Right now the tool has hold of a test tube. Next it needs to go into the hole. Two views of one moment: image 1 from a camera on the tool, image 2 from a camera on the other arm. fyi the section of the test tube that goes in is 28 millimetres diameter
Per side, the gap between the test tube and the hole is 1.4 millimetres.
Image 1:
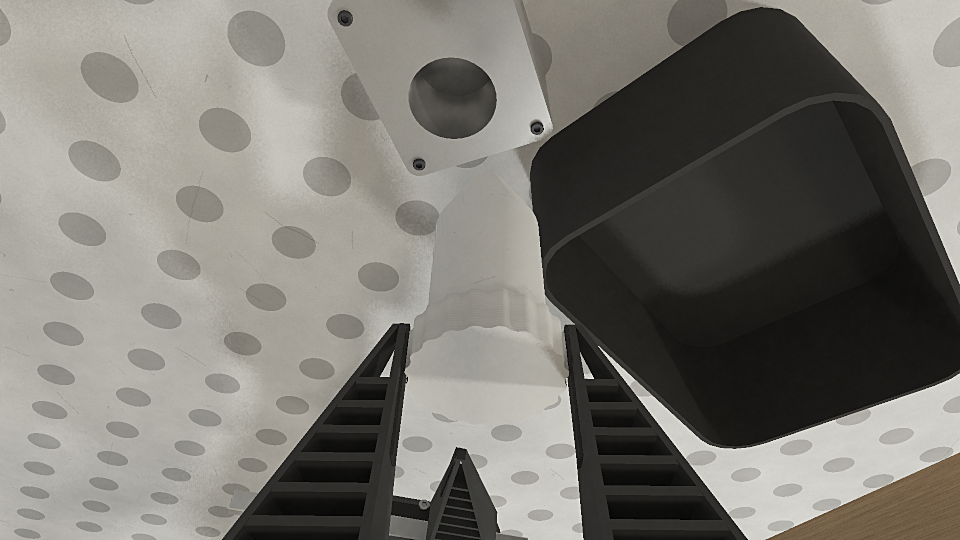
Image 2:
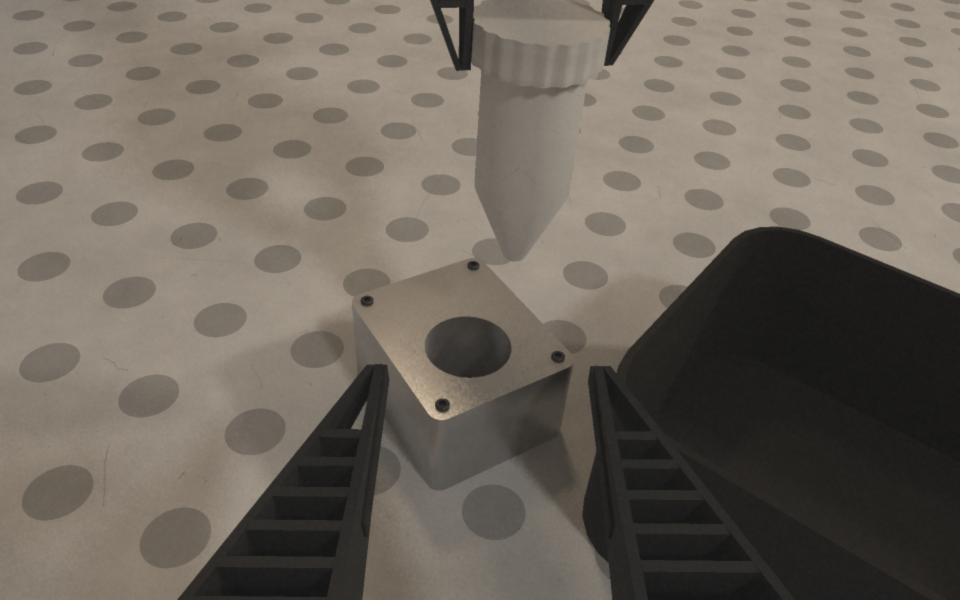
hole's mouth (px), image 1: (452, 100)
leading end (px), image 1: (487, 178)
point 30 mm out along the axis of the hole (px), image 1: (448, 146)
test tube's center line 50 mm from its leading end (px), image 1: (486, 298)
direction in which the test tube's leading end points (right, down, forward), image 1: [0.01, -0.69, 0.73]
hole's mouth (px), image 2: (468, 345)
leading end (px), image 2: (514, 254)
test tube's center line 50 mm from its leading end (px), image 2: (530, 108)
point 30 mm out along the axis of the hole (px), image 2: (472, 280)
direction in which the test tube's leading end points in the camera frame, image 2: [-0.06, 0.75, 0.65]
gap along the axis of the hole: 42.1 mm
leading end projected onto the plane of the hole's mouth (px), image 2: (504, 349)
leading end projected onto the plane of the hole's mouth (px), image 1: (487, 109)

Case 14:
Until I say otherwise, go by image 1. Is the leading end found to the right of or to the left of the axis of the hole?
right

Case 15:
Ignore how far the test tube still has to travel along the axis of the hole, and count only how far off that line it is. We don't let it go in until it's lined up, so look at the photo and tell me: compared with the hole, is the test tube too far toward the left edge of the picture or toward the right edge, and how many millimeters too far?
Toward the right edge, 12.4 mm

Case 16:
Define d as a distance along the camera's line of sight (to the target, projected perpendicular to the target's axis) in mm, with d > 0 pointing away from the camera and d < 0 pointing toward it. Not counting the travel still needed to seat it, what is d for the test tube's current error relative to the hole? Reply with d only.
3.0

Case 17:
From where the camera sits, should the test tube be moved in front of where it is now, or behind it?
in front
